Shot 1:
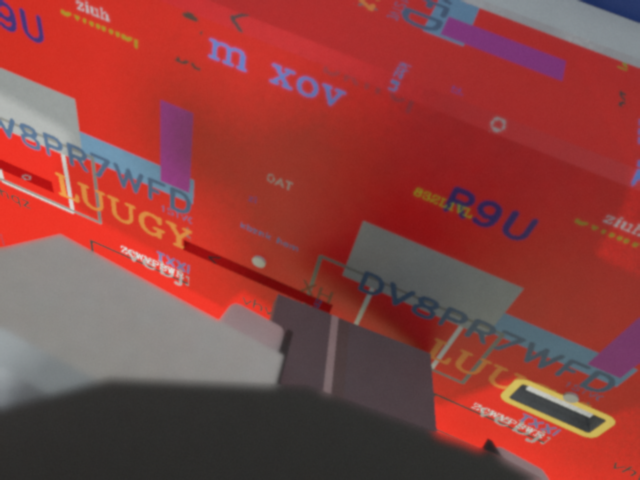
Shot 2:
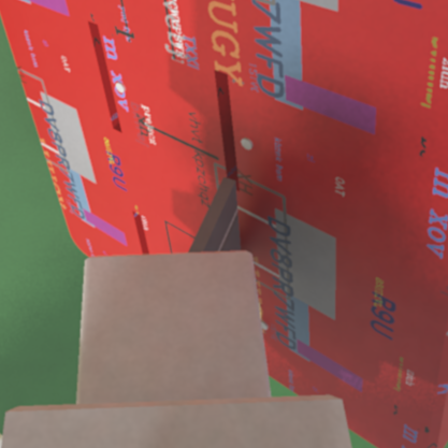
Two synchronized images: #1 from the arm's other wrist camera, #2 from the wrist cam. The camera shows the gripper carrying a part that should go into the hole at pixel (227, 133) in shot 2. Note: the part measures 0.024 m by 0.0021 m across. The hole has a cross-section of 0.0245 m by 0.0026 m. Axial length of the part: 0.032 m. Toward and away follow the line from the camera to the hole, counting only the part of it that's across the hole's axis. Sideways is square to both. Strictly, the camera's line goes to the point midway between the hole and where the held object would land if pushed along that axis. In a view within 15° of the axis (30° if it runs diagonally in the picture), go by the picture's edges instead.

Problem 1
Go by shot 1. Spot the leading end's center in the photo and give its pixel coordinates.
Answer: [352, 328]

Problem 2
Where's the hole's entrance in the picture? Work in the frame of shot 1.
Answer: [256, 276]

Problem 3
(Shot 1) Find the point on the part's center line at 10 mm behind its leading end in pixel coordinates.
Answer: [349, 380]

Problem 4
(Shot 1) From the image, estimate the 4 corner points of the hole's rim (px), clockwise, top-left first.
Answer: [183, 239], [333, 305], [329, 314], [183, 250]

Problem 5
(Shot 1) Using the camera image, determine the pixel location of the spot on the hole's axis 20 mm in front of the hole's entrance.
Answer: [191, 388]

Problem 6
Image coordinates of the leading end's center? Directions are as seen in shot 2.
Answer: [233, 216]

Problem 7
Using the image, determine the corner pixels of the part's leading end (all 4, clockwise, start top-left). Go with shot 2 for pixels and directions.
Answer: [223, 176], [236, 179], [241, 250], [230, 247]

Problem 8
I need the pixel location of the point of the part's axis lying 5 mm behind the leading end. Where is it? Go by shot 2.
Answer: [222, 240]

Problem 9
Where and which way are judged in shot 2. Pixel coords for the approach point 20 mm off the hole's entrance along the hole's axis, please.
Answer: [143, 206]

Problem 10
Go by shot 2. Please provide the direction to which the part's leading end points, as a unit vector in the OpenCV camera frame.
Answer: [0.41, -0.76, 0.51]

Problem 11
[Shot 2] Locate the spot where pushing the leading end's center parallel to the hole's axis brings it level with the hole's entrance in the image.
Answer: [241, 208]

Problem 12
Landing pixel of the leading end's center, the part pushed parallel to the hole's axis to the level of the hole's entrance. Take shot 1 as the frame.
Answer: [358, 315]

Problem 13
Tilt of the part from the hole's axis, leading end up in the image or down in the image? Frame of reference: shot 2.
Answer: up

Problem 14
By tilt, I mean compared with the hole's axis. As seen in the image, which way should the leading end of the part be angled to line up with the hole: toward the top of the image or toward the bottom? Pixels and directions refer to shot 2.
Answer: bottom

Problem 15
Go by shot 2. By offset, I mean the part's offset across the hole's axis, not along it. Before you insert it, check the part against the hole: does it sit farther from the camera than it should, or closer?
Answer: Farther

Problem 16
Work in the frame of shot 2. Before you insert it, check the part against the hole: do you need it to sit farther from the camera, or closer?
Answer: Closer

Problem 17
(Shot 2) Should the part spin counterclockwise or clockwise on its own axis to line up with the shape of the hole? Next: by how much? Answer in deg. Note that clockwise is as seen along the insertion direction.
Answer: counterclockwise, 9°

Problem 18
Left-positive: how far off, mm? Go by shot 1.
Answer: -16.0 mm

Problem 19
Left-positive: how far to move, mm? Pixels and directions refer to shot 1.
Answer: 16.0 mm
